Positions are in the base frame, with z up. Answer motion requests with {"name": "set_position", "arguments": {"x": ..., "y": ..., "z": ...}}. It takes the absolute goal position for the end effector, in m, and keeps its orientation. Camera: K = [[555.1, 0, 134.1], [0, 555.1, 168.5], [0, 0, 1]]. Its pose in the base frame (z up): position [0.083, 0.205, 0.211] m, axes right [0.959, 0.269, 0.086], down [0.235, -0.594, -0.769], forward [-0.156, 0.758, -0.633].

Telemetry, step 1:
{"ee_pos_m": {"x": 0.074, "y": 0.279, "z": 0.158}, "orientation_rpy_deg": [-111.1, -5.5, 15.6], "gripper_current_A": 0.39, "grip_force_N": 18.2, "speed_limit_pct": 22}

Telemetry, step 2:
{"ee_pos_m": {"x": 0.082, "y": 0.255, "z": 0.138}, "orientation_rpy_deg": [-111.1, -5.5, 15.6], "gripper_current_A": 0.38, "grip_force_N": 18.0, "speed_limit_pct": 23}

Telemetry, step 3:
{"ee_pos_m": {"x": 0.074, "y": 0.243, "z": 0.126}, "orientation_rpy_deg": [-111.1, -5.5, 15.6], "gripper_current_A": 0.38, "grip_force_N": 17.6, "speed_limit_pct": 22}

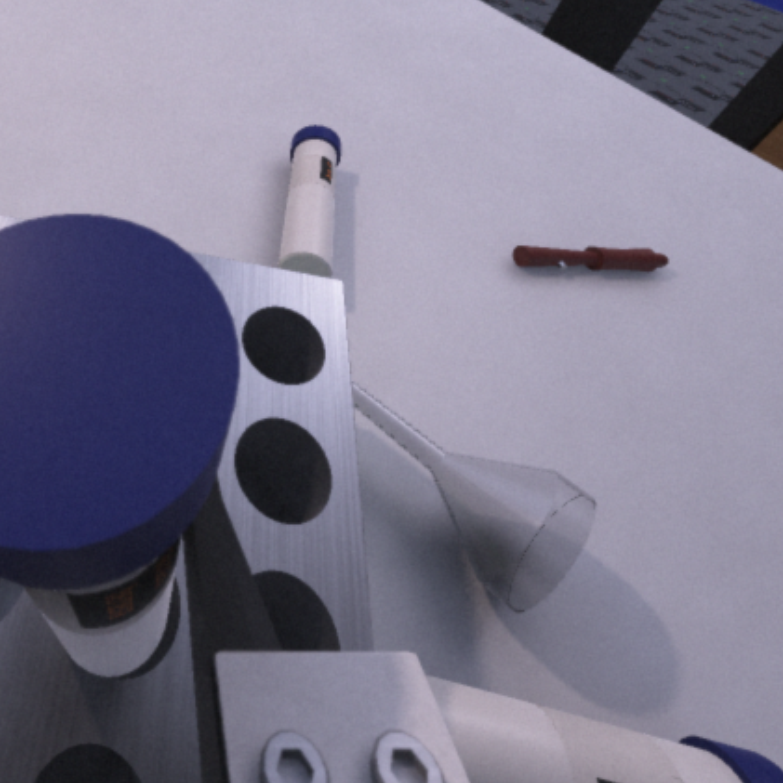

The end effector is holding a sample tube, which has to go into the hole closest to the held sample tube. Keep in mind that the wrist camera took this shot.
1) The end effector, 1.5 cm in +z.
{"name": "set_position", "arguments": {"x": 0.074, "y": 0.243, "z": 0.141}}
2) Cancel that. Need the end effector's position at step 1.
{"x": 0.074, "y": 0.279, "z": 0.158}
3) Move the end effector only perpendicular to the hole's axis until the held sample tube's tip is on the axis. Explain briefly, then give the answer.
Now at {"x": 0.074, "y": 0.243, "z": 0.126}
Move by {"x": 0.003, "y": 0.001, "z": 0.000}
x: 0.074 + 0.003 = 0.077
y: 0.243 + 0.001 = 0.244
z: 0.126 + 0.000 = 0.126
So: {"name": "set_position", "arguments": {"x": 0.077, "y": 0.244, "z": 0.126}}
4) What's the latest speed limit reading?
22%
